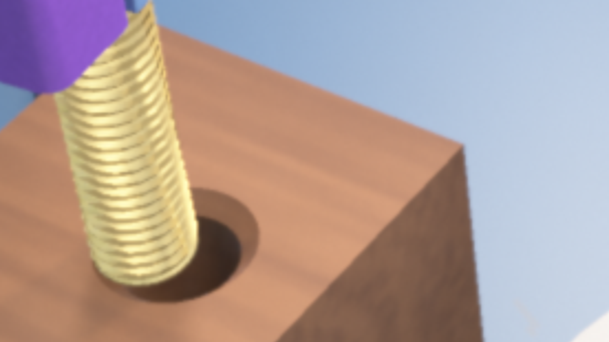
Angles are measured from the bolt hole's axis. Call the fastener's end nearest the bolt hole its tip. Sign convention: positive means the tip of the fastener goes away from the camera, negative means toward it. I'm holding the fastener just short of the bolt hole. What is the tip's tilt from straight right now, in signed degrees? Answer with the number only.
6
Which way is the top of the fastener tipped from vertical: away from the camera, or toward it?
toward
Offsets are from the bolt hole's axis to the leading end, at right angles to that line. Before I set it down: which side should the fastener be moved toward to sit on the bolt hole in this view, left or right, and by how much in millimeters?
Right, 2 millimeters
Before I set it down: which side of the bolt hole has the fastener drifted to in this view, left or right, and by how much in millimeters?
Left, 2 millimeters
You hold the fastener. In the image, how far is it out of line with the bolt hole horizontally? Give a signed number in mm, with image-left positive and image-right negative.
+2 mm
